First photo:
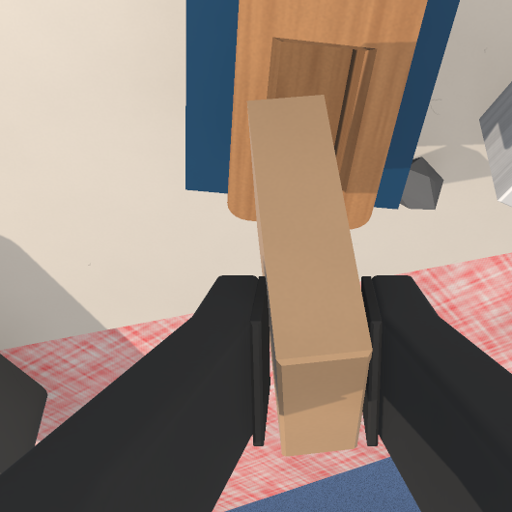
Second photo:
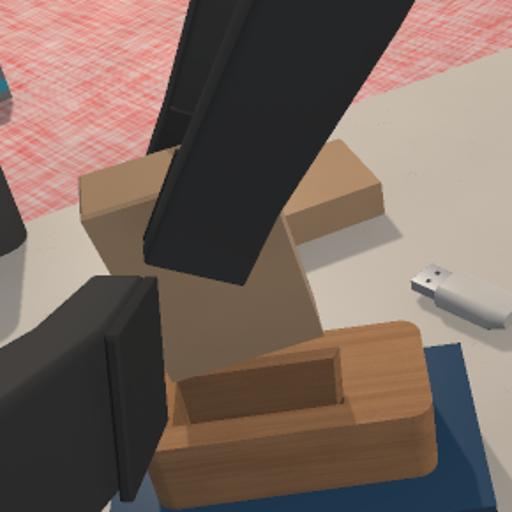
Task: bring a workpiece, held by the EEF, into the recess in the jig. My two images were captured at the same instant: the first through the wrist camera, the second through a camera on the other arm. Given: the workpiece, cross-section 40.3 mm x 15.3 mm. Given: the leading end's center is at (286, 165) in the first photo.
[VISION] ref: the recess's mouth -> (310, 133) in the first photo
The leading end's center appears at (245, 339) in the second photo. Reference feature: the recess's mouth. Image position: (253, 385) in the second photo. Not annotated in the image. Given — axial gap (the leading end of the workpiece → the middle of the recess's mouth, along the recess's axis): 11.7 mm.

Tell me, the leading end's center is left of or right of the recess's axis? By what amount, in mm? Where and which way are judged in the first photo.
5.3 mm left

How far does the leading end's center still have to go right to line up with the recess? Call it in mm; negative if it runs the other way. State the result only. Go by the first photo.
5.3

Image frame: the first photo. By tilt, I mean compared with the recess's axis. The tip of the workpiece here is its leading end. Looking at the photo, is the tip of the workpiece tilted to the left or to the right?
To the left.

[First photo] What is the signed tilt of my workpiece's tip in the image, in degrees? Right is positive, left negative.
-7°

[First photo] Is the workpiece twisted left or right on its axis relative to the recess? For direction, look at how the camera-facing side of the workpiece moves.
left

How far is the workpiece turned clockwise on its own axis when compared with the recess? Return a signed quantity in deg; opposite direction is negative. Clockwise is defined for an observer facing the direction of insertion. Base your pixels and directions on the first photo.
-7

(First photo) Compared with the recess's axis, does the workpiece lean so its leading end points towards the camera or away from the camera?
towards

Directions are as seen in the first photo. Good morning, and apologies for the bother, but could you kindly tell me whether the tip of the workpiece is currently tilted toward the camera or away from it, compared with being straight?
Toward

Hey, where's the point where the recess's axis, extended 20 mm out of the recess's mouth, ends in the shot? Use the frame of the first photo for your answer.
(311, 192)

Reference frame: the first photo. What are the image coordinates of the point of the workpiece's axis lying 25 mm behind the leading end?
(300, 256)

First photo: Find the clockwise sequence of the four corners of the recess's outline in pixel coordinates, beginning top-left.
(281, 46), (366, 56), (335, 204), (264, 198)

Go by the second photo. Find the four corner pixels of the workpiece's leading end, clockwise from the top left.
(171, 342), (311, 299), (321, 336), (176, 381)

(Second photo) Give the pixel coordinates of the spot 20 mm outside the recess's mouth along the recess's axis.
(239, 329)

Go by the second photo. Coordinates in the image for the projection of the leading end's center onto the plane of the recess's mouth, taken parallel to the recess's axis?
(253, 372)

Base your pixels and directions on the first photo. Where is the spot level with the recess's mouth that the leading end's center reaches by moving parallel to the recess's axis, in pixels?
(287, 131)

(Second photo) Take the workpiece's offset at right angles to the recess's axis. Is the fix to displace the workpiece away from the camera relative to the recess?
No
